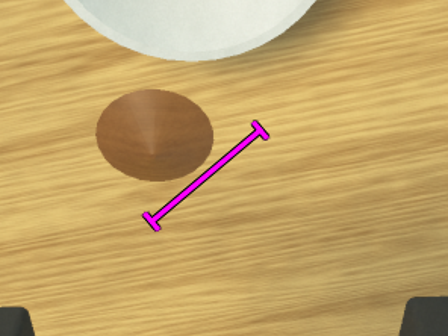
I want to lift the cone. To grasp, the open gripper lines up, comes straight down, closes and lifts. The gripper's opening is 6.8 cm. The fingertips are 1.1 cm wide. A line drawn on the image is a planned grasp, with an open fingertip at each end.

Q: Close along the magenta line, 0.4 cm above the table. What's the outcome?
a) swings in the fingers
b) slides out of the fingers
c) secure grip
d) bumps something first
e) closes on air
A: e
